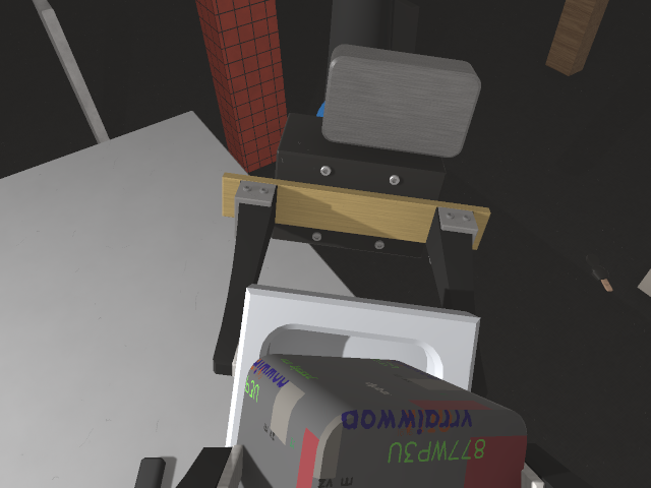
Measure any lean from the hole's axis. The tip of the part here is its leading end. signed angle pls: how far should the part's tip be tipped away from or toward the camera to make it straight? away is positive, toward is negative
+5°
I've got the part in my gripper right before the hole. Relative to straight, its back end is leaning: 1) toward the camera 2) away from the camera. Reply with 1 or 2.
2
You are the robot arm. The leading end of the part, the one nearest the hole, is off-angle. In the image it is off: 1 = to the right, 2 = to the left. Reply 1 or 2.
2
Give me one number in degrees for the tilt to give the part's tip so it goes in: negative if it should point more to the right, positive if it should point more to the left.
-24°
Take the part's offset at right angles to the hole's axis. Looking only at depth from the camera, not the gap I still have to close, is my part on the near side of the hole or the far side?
It's on the near side.
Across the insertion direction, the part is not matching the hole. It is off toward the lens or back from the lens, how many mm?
Toward the lens, 1.3 mm.
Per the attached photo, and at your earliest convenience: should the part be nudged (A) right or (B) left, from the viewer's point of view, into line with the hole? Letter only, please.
A
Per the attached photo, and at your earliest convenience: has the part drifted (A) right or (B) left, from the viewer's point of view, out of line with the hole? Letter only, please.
B
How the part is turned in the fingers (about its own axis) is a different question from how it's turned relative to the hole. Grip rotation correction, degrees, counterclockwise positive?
+9°
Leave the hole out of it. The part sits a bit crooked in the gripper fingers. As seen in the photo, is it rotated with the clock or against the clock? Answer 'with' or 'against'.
with
